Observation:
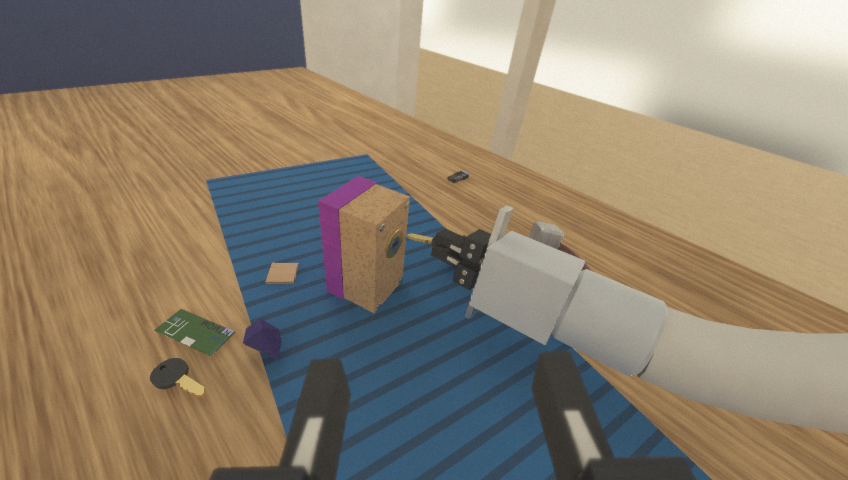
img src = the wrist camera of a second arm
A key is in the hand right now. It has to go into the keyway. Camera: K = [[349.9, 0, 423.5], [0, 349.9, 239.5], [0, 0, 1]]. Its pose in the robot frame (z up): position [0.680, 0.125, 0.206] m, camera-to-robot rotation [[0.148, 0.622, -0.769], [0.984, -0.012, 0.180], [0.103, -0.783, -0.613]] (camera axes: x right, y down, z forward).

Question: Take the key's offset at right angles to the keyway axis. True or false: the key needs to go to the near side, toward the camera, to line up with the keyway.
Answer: True

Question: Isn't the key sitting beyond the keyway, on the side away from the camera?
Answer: Yes

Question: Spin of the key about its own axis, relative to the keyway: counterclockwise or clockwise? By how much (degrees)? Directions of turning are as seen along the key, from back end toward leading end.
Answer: Can't tell exactly from this view: somewhere between 26.0° clockwise and 27.0° counterclockwise. I'd look again from closer, or from another side.

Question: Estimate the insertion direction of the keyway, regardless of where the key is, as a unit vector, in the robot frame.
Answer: [-0.59, -0.81, 0.00]

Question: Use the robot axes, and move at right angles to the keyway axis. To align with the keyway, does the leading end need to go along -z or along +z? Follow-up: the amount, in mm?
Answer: +z, 2.0 mm

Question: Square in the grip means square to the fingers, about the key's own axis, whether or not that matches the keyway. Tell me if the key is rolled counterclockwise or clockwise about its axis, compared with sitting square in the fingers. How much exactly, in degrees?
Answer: Unclear from this view: probably between 26.0° clockwise and 28.0° counterclockwise. I'd look again from closer, or from another side.

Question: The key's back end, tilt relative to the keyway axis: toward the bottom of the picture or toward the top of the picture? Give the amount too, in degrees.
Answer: up, 9.9°

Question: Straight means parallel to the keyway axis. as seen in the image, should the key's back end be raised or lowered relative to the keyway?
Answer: it should be lowered.

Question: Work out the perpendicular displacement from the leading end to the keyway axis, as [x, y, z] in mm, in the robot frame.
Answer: [14.6, -10.6, 2.0]

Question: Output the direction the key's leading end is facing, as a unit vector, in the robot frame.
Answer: [-0.43, -0.90, -0.07]
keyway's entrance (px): (395, 244)
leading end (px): (407, 235)
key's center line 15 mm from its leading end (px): (424, 239)
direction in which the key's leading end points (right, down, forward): [-0.96, -0.20, 0.21]
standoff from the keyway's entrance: 1.6 mm
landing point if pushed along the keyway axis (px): (405, 235)
